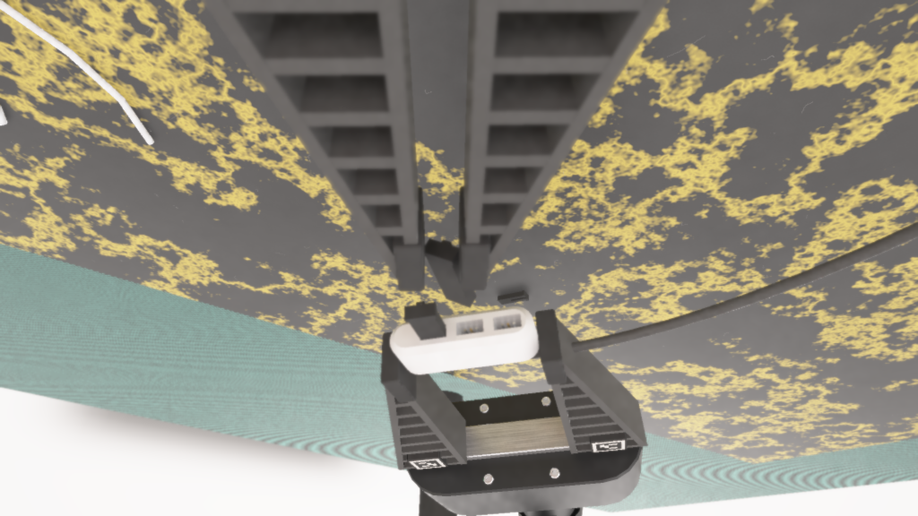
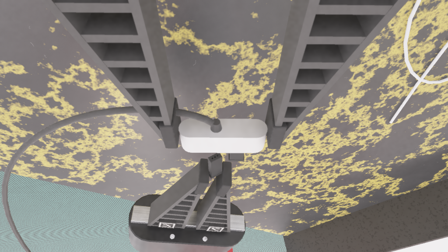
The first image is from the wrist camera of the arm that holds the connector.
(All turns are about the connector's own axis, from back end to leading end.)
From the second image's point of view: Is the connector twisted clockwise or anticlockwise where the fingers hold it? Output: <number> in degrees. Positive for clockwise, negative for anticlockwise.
-31.2
